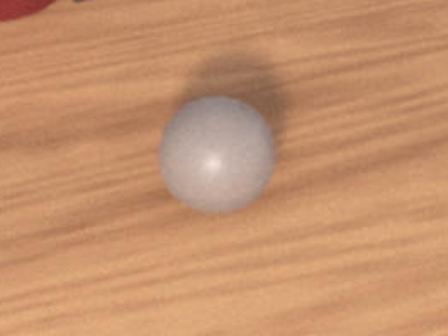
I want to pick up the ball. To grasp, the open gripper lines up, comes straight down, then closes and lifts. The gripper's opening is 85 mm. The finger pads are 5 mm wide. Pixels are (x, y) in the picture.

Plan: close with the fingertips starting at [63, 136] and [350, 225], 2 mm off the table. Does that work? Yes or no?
Yes
